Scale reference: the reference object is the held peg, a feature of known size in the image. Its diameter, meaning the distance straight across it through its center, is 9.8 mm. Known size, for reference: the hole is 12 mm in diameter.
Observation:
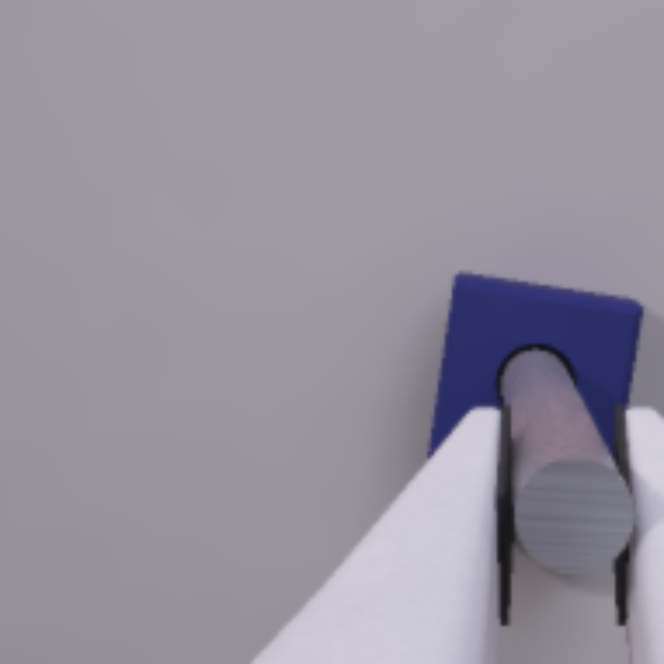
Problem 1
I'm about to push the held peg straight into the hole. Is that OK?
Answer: Yes. It's lined up and straight, so slide it straight in.
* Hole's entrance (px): (536, 384)
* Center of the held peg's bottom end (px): (535, 383)
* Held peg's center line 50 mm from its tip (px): (553, 444)
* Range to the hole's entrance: 18.8 cm
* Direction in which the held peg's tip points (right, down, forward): [-0.06, -0.12, 0.99]
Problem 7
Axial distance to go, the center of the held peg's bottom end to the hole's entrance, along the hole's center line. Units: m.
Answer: Unclear from nearly end-on: roughly 0.000 to 0.008 m. A look from the side would settle it.
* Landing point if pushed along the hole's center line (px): (535, 382)
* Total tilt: 1.9°
